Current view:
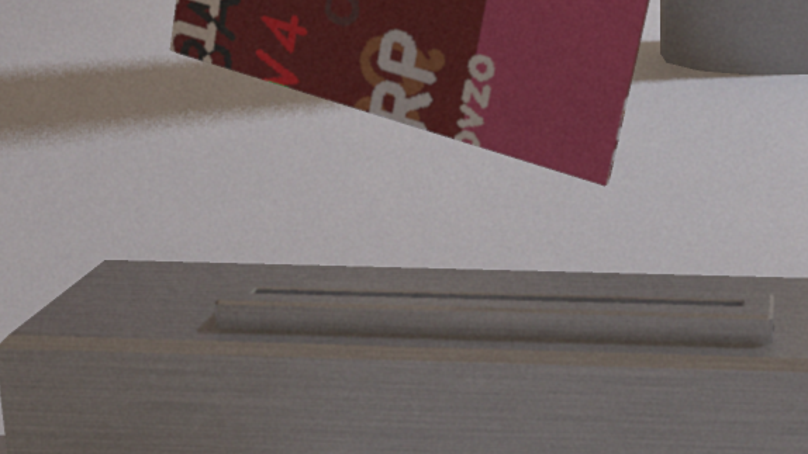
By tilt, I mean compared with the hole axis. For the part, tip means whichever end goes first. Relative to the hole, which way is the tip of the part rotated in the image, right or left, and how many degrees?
Left, 12 degrees
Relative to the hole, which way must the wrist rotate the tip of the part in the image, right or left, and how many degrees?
Right, 12 degrees
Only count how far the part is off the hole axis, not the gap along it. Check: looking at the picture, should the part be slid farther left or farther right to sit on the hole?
Farther right
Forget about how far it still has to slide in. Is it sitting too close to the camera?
No
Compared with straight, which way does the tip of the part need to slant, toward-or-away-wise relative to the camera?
Toward the camera
